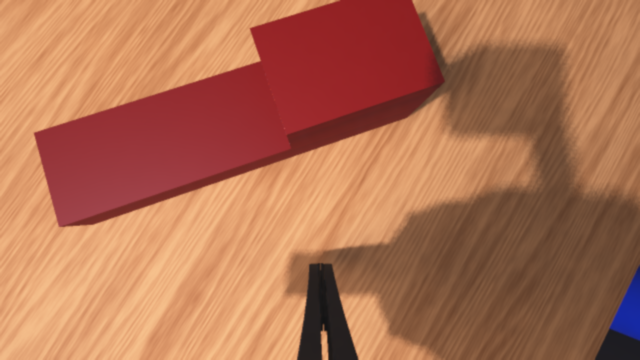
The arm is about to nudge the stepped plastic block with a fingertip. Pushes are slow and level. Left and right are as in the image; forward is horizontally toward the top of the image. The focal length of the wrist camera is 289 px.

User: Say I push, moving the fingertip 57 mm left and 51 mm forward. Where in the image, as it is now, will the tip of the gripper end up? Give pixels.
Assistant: [188, 148]

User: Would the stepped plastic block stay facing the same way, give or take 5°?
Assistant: No

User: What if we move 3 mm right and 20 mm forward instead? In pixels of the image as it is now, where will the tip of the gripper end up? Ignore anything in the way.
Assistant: [327, 222]
